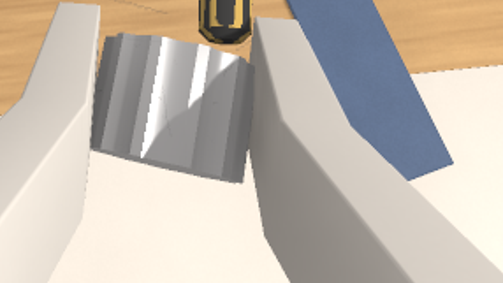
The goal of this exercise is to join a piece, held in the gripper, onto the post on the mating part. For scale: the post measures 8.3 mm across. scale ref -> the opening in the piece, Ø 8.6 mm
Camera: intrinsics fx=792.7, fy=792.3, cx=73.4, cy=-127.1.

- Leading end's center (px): x=180, y=54
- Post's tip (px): x=224, y=41
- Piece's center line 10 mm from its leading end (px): x=169, y=119
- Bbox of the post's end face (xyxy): [207, 38, 242, 45]
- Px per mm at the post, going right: 6.5
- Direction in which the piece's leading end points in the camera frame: [0.22, -0.91, 0.35]
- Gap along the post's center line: 2.5 mm
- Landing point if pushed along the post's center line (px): x=181, y=38
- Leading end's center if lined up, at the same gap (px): x=224, y=57
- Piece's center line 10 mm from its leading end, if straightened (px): x=178, y=120
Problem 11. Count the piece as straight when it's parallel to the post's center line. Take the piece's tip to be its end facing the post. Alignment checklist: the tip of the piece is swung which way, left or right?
right
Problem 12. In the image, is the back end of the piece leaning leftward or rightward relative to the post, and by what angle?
Leftward, 8°
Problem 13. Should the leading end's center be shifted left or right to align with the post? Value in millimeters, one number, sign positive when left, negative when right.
-6.8
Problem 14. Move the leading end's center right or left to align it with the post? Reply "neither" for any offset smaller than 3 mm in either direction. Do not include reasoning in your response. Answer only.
Right
